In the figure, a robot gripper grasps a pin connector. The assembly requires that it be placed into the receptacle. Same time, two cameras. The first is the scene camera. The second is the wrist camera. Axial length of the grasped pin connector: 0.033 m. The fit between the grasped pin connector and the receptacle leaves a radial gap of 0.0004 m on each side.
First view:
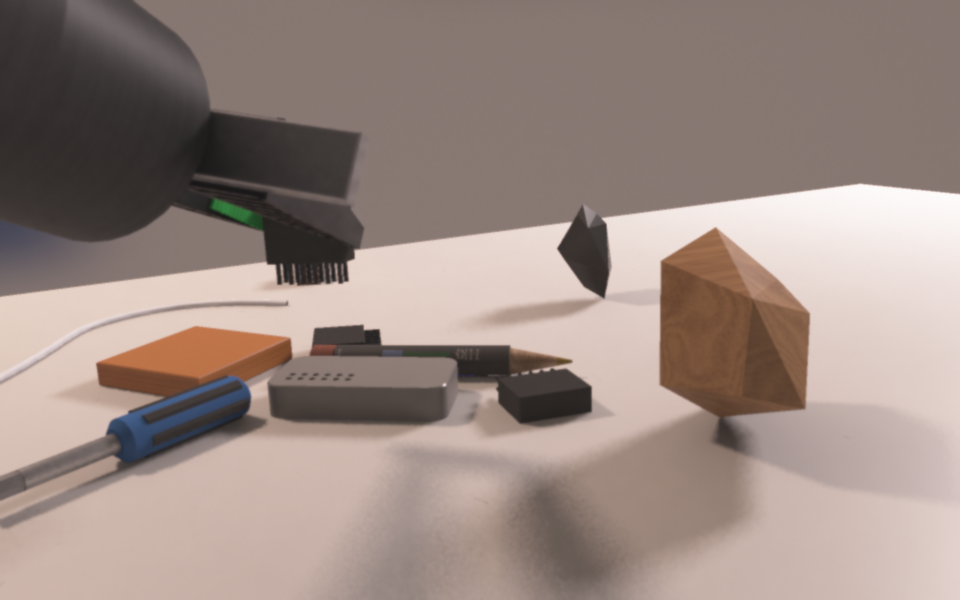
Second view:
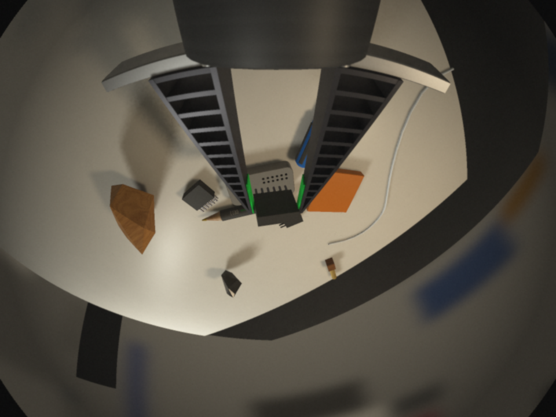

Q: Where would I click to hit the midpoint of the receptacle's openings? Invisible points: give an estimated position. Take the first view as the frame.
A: [319, 376]
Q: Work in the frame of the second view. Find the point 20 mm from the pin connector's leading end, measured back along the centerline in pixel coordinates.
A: [275, 206]
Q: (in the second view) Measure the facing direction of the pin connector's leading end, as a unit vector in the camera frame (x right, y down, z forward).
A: [-0.21, -0.72, 0.66]
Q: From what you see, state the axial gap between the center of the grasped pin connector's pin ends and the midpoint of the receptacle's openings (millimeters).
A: 45.2
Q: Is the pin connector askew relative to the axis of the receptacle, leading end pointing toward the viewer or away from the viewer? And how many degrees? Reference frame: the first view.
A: 5° toward
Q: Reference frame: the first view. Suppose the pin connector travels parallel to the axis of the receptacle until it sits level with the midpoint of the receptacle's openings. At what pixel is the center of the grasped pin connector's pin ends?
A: [322, 395]
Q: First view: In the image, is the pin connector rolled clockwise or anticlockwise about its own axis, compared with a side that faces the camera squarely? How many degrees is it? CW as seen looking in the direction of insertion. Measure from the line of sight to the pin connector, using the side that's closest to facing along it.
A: 27° clockwise
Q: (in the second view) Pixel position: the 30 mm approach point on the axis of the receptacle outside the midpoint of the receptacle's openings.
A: [279, 195]
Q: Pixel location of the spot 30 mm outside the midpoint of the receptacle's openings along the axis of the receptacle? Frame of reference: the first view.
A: [314, 307]
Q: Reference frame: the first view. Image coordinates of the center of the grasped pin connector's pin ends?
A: [313, 283]
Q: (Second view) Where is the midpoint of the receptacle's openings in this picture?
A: [275, 178]
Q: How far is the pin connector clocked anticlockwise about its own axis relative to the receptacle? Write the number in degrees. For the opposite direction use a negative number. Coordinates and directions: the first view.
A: -8
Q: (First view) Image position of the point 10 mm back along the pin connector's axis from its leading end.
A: [310, 257]
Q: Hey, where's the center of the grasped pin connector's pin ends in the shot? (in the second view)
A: [270, 189]
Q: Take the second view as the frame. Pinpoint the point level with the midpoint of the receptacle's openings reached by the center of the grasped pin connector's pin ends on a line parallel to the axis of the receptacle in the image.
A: [264, 163]
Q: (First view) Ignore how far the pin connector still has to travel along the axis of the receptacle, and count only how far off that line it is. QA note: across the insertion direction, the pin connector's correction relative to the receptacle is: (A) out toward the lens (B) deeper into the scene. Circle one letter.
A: B
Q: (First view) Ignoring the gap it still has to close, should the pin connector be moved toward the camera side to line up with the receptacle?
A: No
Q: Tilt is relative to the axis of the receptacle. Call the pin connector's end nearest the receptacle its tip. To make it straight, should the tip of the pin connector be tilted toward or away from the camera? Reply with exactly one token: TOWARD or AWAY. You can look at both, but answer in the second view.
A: AWAY
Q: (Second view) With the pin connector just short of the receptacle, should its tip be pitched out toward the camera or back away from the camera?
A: Back away from the camera
